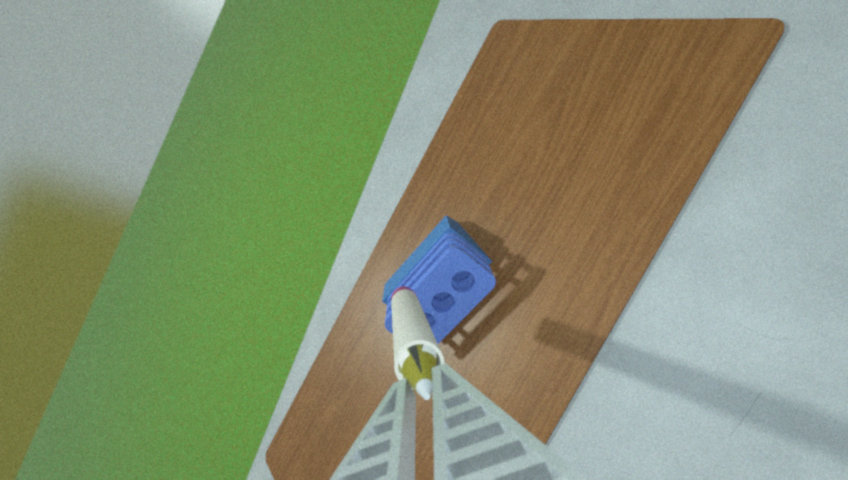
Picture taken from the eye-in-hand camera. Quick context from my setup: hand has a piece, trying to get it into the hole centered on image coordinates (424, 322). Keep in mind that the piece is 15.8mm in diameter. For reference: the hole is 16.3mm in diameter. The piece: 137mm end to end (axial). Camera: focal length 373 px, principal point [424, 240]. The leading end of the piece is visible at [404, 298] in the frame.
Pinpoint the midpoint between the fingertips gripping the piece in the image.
[423, 382]
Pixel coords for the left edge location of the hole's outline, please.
[412, 322]
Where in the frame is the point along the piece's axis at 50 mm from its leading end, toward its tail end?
[408, 317]
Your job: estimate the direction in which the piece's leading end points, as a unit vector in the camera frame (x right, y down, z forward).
[-0.10, -0.03, 0.99]
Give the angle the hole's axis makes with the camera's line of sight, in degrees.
32.8°
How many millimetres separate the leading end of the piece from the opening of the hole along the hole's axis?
21.0 mm
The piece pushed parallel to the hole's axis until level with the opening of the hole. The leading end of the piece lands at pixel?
[404, 283]
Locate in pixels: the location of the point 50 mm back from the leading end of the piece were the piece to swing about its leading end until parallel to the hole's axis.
[401, 348]
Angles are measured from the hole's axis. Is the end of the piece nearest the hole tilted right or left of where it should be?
left
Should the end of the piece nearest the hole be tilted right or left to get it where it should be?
right
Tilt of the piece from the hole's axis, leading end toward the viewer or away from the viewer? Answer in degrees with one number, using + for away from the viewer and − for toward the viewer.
18.6
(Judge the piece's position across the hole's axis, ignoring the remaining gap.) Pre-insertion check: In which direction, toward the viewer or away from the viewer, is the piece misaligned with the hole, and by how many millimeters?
Toward the viewer, 30.9 mm
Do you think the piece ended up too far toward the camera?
Yes
